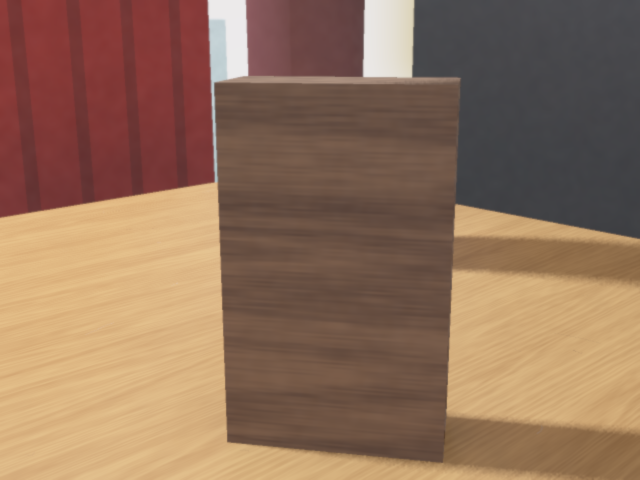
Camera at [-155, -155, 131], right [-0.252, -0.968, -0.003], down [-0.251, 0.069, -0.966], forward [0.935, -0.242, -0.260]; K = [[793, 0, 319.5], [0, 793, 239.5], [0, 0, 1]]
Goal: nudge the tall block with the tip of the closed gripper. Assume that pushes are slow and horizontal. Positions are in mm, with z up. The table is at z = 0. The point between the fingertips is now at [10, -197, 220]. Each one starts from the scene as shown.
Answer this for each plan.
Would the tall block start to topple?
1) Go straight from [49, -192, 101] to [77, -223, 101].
Yes
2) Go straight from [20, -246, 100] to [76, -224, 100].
Yes
